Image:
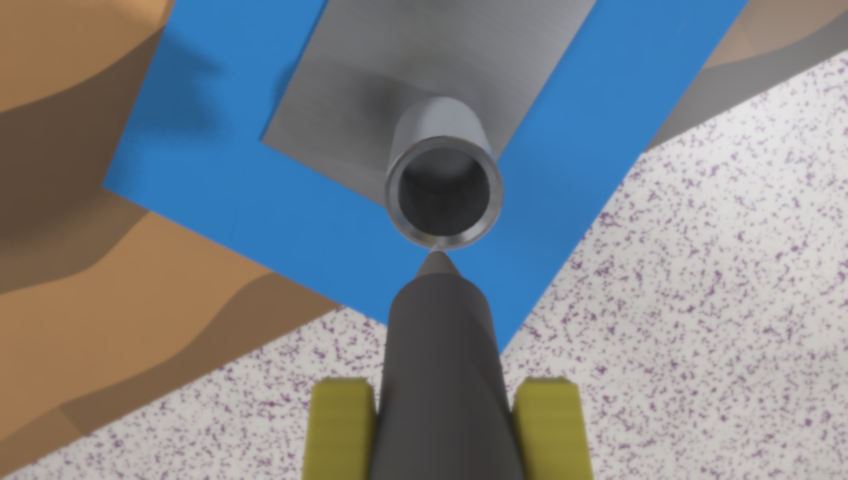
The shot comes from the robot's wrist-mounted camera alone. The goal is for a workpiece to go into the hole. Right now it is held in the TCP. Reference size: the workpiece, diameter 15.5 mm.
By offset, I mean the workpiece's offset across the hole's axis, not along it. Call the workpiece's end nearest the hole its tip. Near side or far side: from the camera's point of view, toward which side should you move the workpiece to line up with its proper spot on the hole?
Far side

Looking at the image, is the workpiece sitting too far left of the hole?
Yes
